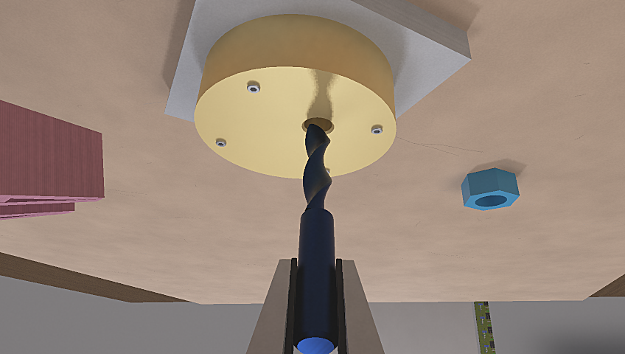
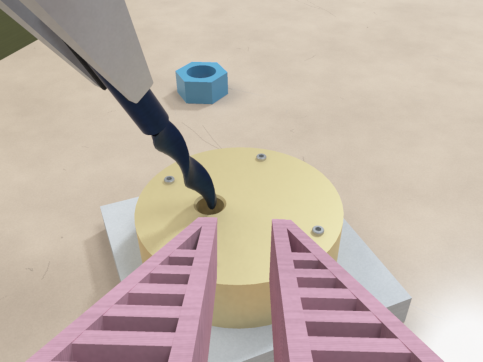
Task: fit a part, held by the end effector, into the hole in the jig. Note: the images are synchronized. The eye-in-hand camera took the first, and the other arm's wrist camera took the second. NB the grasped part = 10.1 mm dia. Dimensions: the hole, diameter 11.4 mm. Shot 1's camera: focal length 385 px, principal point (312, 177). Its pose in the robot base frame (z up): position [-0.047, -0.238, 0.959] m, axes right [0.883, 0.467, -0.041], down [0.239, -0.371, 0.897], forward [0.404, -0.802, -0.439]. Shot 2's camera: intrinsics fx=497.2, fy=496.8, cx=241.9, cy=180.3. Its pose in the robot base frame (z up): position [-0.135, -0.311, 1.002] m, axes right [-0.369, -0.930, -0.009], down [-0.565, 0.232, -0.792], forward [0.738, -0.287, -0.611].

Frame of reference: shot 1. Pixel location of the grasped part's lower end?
(318, 132)
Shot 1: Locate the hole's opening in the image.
(317, 126)
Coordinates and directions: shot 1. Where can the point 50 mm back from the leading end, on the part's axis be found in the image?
(317, 217)
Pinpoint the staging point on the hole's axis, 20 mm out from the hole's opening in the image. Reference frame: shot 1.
(316, 170)
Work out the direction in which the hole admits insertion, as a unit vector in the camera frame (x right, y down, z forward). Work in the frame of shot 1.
[0.04, -0.90, 0.44]
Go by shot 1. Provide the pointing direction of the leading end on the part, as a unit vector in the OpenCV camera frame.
[0.02, -0.61, 0.79]
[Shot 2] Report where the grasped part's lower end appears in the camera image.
(211, 199)
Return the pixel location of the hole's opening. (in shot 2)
(209, 203)
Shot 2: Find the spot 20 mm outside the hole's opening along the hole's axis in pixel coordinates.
(207, 163)
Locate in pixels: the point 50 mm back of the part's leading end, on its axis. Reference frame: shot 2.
(155, 124)
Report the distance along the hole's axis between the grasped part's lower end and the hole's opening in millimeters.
1.8 mm
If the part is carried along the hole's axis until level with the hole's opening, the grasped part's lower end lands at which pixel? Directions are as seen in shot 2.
(211, 202)
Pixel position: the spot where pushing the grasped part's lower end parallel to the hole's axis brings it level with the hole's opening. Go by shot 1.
(318, 128)
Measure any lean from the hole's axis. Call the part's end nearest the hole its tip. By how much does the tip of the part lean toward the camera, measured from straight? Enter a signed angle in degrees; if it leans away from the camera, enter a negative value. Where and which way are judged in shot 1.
-26°
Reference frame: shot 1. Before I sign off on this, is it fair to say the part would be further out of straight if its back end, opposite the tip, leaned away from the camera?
No
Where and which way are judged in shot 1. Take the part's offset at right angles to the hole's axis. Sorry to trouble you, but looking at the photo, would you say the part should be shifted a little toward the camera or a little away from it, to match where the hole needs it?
toward
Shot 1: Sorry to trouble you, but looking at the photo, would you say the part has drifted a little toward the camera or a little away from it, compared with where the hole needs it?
away
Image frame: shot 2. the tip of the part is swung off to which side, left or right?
right
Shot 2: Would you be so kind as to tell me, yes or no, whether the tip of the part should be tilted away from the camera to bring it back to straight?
No
